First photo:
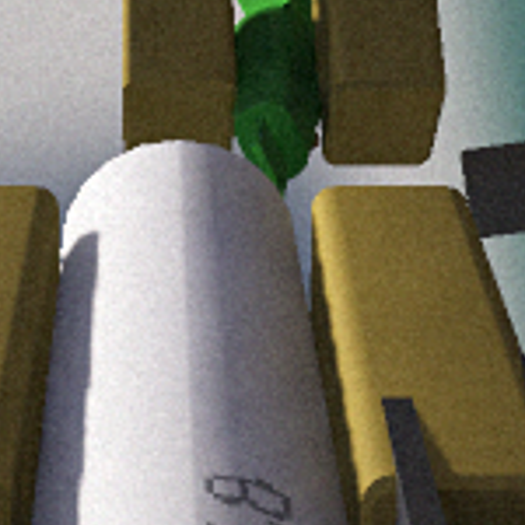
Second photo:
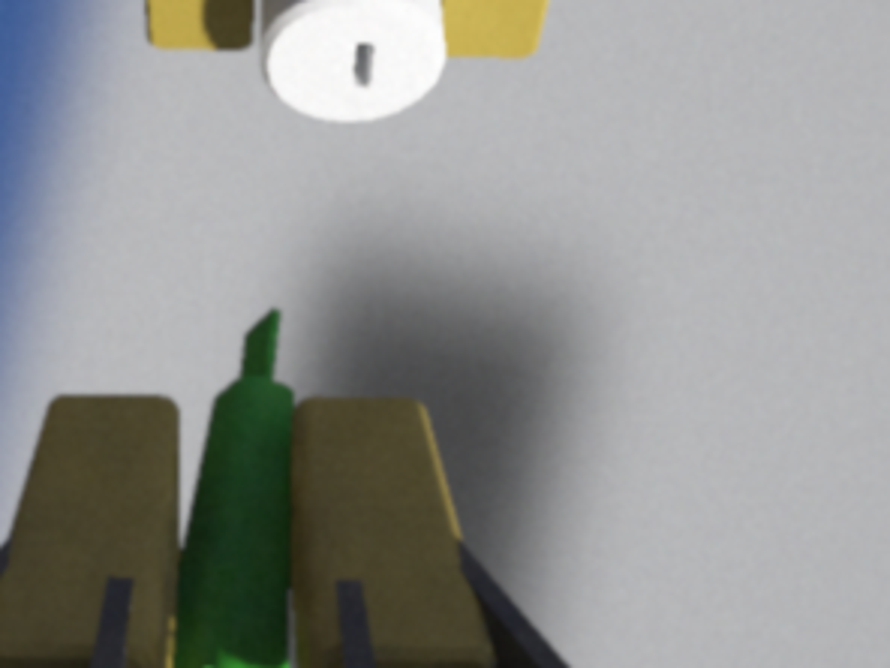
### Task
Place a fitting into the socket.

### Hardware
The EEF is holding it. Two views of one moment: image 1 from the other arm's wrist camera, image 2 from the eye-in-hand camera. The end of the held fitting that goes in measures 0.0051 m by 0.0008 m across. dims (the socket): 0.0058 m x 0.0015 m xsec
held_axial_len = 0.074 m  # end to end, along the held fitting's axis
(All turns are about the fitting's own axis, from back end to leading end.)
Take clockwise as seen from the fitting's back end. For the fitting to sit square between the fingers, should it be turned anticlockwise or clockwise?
Anticlockwise

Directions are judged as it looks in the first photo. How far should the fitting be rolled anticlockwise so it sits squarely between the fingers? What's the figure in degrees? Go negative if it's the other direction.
-26
